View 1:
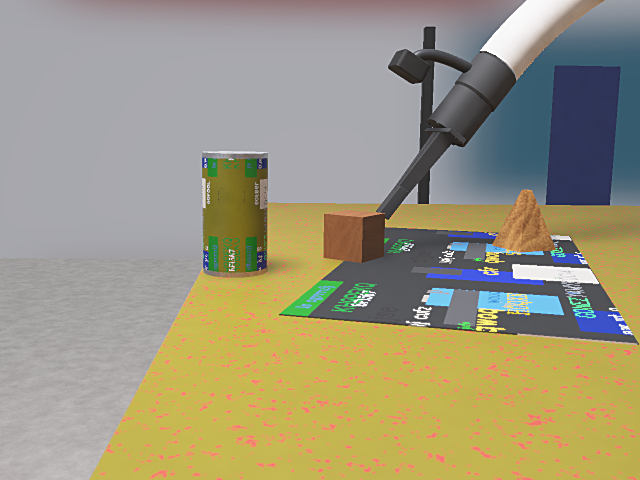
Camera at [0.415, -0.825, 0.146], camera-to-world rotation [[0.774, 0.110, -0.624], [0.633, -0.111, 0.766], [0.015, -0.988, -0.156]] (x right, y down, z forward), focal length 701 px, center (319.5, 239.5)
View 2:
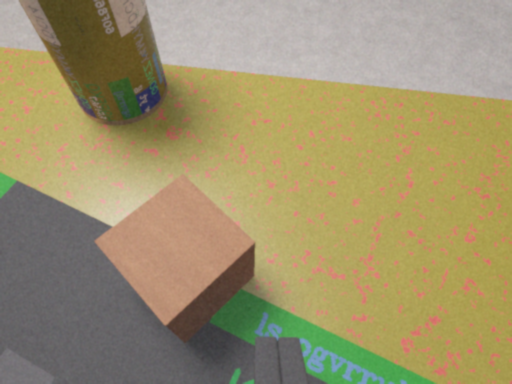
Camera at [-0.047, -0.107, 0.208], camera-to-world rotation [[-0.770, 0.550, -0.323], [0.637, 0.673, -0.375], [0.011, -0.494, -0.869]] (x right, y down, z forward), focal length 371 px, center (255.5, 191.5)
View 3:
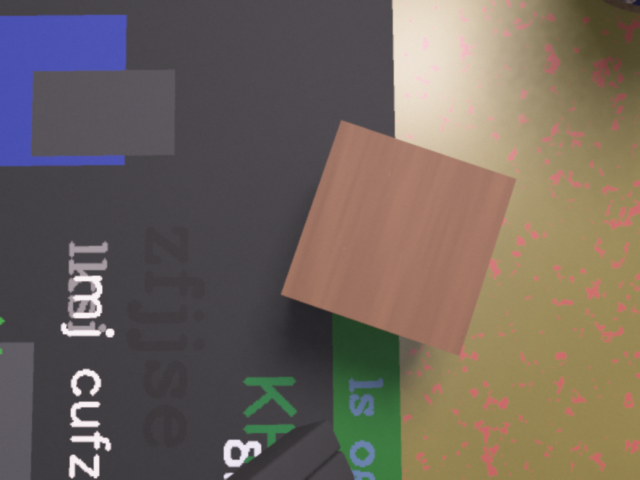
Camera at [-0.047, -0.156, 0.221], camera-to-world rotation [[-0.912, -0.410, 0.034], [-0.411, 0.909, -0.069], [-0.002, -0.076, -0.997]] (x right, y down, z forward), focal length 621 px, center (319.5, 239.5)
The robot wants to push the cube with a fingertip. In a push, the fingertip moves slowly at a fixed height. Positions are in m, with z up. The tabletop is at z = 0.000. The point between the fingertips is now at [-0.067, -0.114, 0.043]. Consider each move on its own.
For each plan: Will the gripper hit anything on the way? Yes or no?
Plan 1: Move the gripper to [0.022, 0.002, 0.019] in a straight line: Yes
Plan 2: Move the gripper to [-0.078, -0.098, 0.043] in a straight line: No
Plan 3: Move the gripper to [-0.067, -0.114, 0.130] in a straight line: No
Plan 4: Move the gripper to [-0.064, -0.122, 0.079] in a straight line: No
